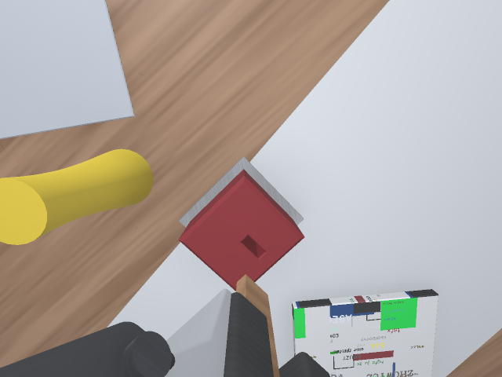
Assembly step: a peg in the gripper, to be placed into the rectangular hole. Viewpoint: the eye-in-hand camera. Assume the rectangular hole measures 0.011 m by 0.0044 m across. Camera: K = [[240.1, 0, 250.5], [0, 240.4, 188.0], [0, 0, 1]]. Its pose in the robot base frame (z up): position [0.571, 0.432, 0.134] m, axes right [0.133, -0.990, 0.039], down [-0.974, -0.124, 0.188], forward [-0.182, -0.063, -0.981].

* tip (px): (252, 288)
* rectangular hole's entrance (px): (253, 247)
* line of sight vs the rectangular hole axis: 24.9°
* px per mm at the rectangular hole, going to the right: 2.2
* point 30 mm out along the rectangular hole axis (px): (257, 287)
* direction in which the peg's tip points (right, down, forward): [-0.02, -0.20, 0.98]
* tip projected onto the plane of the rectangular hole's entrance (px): (249, 250)

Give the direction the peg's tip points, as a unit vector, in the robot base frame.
[0.01, -0.02, -1.00]

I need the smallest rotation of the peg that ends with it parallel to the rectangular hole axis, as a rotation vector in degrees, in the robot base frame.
[1, 1, 0]

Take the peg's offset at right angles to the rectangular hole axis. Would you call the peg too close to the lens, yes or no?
No

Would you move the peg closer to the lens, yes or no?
Yes

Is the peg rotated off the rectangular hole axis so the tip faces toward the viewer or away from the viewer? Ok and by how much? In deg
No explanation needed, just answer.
toward, 0.3°

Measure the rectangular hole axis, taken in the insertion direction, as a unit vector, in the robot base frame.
[0.00, 0.00, -1.00]
